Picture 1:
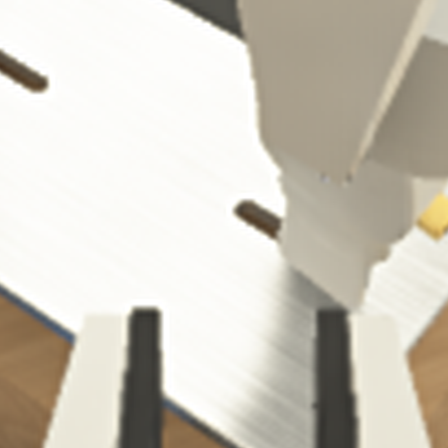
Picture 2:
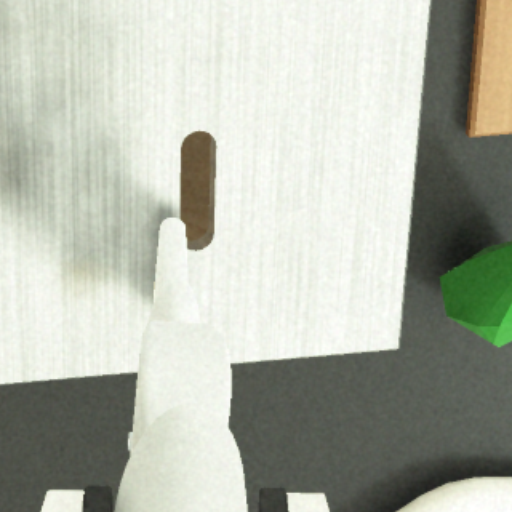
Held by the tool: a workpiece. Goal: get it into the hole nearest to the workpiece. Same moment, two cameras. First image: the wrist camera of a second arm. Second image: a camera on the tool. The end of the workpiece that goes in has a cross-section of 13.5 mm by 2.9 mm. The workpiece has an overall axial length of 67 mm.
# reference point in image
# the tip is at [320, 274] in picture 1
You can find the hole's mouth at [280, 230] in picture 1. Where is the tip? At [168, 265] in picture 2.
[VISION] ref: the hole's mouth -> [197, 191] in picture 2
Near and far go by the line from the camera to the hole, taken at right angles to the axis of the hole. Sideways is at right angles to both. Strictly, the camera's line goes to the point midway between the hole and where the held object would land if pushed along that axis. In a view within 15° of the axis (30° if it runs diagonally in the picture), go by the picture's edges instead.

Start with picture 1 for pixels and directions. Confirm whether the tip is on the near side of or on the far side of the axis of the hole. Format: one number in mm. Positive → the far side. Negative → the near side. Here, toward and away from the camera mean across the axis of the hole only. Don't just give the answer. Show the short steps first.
Picture 1: tip at [320, 274], hole at [280, 230]
Picture 2: tip at [168, 265], hole at [197, 191]
Let g be the gap along the axis, d the offset away from picture 1's camera, and s the offset to the right in picture 1
s ≈ 5.9 mm
In picture 1 it looks -4.8 mm out along the axis: 0.64 g + 0.77 d - 0.02 s = -4.8
In picture 2 it looks -7.1 mm across the axis (right is positive): 1.0 d - 0.02 s = -7.1
Solving: g = 1.1 mm, d = -7.0 mm
So: -7.0
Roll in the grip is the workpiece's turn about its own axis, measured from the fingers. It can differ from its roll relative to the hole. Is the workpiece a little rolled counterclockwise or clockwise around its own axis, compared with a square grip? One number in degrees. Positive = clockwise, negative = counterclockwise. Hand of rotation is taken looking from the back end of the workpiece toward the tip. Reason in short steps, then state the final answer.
Across its tip, its midline runs from [282, 245] to [358, 305]
Square in the fingers, that would run from [279, 248] to [361, 302]
So it's rolled about 5° clockwise
So: 5
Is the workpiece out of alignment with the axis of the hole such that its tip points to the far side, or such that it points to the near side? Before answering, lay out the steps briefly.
If it were straight, the workpiece would be seen about 39° from end-on
It's seen about 27° from end-on
Its back end leans 39 - 27 = 12° to the near side, so its tip points to the far side
So: far side
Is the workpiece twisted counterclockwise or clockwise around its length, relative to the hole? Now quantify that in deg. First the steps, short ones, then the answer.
Across its tip, its midline runs from [282, 245] to [358, 305]
Matched to the hole, that would run from [280, 247] to [360, 303]
So it's rolled about 3° clockwise
So: 3° clockwise
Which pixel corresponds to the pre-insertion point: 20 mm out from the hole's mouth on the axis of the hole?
[294, 126]
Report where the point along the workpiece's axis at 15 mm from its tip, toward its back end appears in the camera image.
[332, 219]
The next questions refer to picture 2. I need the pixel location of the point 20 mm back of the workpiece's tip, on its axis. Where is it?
[172, 371]
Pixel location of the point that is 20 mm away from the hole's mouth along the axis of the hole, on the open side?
[240, 268]
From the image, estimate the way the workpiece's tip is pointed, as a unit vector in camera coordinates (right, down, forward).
[-0.01, -0.51, 0.86]
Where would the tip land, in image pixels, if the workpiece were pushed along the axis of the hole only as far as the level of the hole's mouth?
[166, 261]
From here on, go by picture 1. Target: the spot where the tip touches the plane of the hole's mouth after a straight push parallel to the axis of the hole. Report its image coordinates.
[319, 279]
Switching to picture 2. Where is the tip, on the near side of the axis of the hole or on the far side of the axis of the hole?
far side
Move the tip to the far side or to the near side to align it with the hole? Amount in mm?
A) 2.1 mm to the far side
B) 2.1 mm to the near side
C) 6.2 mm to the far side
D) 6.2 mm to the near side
D
